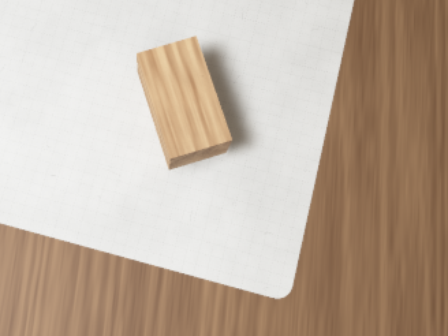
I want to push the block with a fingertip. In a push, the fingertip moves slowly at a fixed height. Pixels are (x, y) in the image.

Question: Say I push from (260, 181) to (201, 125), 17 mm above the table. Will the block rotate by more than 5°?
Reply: No.
